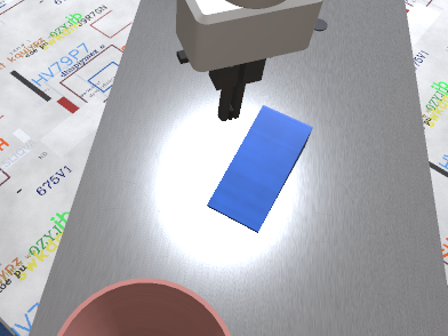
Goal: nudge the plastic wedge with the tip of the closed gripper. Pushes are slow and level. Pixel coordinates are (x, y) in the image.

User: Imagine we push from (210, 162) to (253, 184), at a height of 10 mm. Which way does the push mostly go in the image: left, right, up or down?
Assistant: right

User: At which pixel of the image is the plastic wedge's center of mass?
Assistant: (266, 157)

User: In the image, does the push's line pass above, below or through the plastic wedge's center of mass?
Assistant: Below it

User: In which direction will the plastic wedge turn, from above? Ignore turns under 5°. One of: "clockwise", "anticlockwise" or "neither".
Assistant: anticlockwise
